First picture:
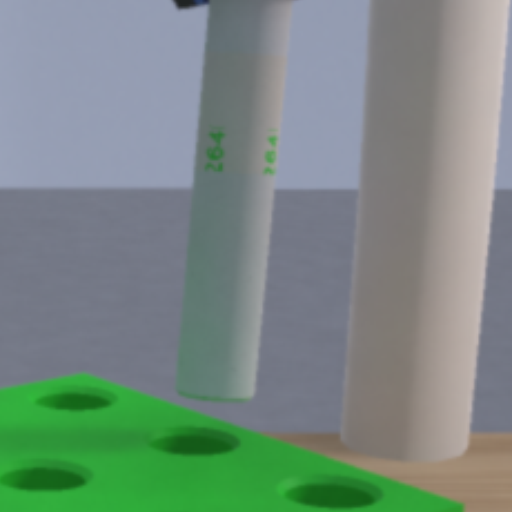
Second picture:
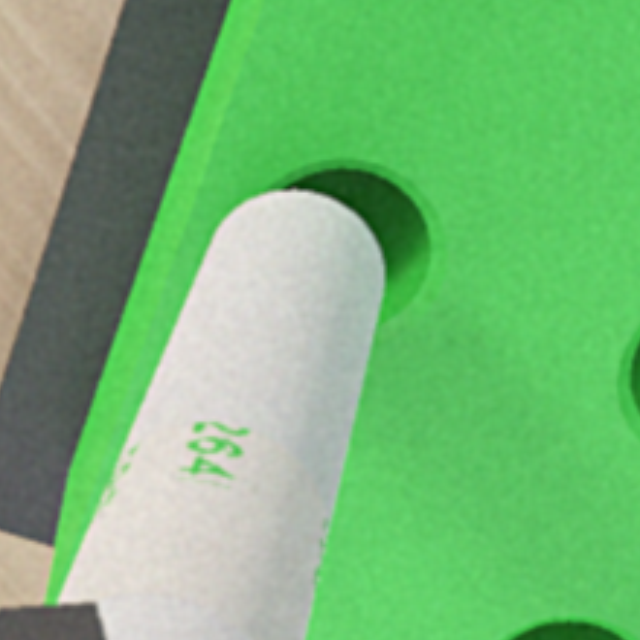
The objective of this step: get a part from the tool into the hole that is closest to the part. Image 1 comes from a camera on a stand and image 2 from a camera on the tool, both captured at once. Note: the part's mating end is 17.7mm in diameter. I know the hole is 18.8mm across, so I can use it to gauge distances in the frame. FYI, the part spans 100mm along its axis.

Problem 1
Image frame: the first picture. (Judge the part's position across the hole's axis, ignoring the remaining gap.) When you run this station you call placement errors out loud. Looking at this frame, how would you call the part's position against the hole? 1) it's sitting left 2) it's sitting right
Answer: 2

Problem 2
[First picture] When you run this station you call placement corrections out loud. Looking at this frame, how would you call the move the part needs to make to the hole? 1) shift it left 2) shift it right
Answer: 1

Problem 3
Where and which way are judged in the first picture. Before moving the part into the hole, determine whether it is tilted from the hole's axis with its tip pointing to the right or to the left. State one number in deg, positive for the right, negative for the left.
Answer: -2

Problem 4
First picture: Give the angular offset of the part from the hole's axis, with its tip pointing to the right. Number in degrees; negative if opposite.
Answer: -2

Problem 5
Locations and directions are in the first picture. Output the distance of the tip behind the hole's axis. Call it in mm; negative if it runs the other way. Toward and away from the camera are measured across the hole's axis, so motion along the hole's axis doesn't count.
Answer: +3.0

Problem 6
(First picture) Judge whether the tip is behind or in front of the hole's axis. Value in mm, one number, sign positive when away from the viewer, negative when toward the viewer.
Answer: +3.0

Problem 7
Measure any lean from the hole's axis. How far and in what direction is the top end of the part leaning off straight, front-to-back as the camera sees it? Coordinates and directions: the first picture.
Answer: 8° away from the camera

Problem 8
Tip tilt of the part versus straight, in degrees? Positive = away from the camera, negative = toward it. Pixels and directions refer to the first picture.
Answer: -8°
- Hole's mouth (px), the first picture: (191, 440)
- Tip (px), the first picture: (214, 396)
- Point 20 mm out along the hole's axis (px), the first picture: (196, 354)
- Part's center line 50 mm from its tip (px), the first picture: (235, 168)
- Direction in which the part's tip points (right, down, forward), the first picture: [-0.06, 0.97, 0.23]
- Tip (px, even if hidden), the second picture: (296, 269)
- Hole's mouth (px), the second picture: (341, 257)
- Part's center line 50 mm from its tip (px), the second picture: (213, 525)
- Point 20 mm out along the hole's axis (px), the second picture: (347, 335)
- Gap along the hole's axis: 9.7 mm
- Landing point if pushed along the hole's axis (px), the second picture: (296, 234)
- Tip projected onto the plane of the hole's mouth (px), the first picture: (211, 437)

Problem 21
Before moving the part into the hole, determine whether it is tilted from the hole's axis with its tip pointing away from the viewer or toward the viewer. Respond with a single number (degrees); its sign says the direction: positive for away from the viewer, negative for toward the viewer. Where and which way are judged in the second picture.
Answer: -1
